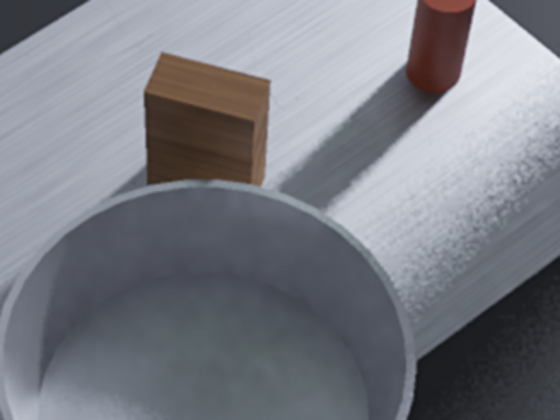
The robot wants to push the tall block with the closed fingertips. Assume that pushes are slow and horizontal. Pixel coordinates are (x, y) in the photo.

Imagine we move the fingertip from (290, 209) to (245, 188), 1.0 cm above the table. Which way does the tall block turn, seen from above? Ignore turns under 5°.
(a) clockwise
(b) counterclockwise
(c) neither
c
